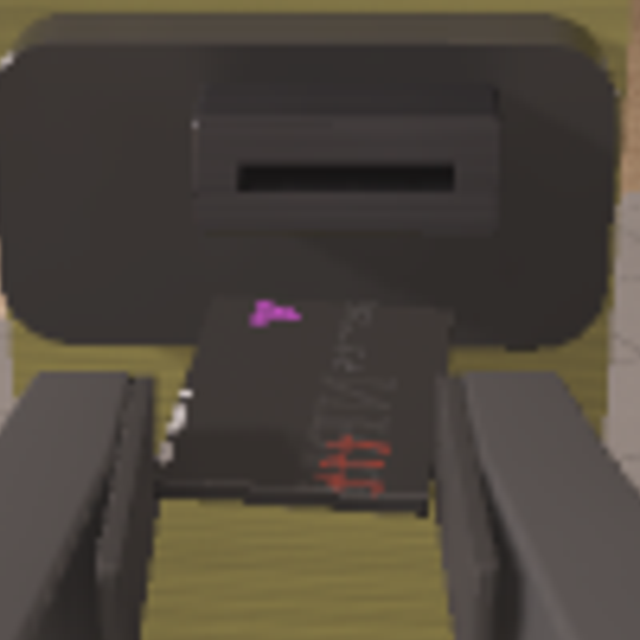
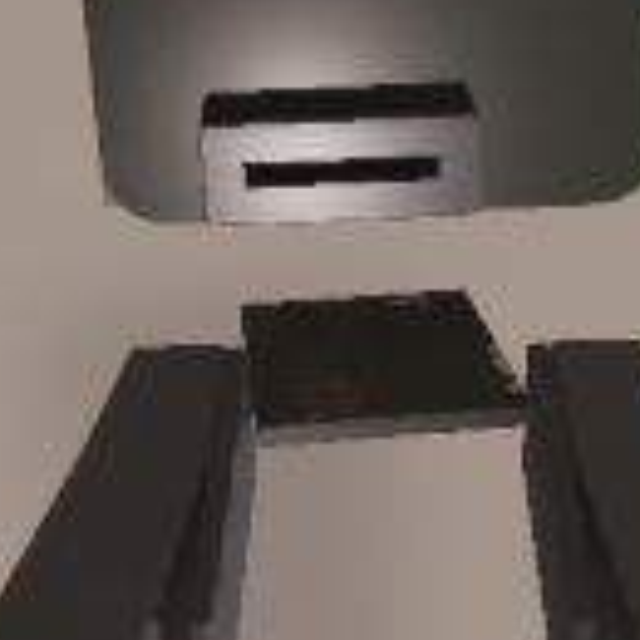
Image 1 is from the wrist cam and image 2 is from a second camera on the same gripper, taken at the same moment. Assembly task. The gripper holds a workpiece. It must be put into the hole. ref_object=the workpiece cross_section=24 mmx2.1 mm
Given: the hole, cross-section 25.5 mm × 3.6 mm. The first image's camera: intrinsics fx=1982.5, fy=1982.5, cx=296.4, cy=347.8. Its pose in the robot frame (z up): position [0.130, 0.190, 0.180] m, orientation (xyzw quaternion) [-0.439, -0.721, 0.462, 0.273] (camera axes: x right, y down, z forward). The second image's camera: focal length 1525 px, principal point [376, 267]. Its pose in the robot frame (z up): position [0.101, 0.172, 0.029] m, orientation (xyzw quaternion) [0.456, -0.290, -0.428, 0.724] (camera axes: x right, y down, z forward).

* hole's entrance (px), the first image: [346, 177]
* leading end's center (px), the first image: [333, 310]
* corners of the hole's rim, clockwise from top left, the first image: [237, 162], [455, 164], [455, 193], [238, 191]
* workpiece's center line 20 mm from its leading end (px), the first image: [307, 421]
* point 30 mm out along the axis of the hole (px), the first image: [337, 278]
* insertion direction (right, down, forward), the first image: [0.05, -0.42, 0.90]
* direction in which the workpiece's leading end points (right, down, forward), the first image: [0.14, -0.52, 0.84]
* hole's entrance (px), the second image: [341, 171]
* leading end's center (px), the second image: [353, 305]
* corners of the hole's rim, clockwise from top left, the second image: [242, 163], [439, 154], [439, 180], [243, 189]
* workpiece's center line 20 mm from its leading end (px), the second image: [378, 375]
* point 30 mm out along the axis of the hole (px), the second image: [349, 267]
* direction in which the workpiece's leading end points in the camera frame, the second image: [-0.13, -0.31, 0.94]
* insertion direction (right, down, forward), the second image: [-0.05, -0.41, 0.91]
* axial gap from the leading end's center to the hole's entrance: 39.0 mm
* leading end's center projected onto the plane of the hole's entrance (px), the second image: [341, 174]
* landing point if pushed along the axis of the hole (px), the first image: [346, 175]

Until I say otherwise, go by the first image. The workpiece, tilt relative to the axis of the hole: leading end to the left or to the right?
right

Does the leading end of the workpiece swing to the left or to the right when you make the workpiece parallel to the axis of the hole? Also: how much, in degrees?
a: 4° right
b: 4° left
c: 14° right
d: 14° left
b

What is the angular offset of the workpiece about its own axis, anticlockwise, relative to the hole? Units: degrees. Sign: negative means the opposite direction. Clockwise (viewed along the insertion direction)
-1

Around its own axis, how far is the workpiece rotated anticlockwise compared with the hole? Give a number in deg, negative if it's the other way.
-1

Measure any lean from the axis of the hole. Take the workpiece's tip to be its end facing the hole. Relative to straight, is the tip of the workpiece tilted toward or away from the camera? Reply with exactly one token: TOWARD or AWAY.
TOWARD
